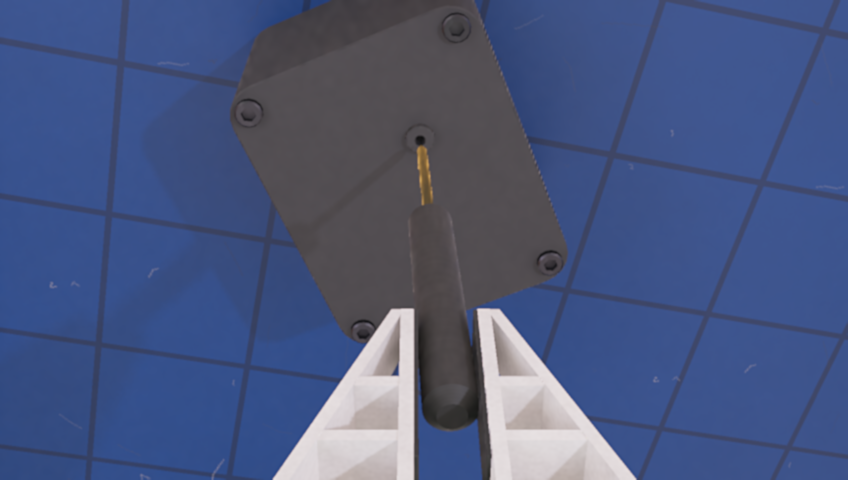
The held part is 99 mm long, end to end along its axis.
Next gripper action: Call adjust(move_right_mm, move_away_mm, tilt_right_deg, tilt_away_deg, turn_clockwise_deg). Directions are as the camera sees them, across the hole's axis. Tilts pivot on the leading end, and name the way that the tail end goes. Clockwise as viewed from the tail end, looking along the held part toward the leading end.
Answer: adjust(-0.1, -0.1, 0, 0, 0)
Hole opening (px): (420, 140)
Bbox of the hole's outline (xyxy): [414, 135, 425, 145]
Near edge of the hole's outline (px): (419, 135)
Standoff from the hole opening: 2.7 mm
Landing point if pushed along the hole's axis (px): (420, 140)
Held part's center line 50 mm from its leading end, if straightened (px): (433, 249)
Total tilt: 0°
